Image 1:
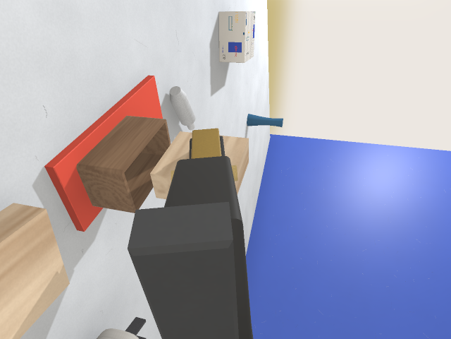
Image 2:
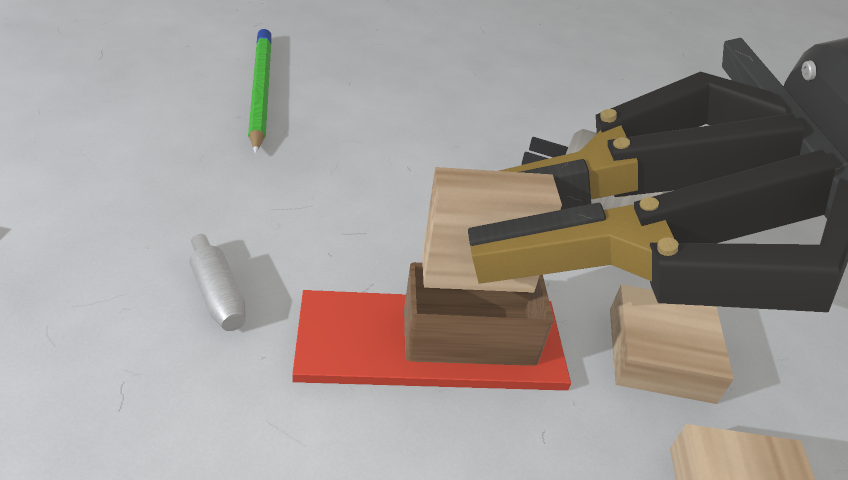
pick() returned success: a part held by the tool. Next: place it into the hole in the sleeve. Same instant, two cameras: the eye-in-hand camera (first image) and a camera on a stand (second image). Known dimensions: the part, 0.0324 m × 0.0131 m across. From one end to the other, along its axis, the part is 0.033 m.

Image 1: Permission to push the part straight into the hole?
Yes. It's lined up and straight, so slide it straight in.
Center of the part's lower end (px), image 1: [168, 162]
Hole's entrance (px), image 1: [151, 163]
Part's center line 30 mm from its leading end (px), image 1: [233, 171]
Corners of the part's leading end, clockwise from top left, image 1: [179, 131], [183, 154], [156, 197], [150, 173]
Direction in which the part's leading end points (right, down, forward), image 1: [-0.96, -0.12, 0.25]
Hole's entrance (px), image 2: [479, 291]
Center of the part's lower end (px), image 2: [477, 273]
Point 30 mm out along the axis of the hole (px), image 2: [497, 216]
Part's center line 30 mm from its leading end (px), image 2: [495, 194]
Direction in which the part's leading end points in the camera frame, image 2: [-0.11, 0.74, 0.67]
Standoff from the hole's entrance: 8 mm
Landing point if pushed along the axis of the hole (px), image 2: [473, 291]
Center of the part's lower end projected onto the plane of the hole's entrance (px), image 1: [153, 160]
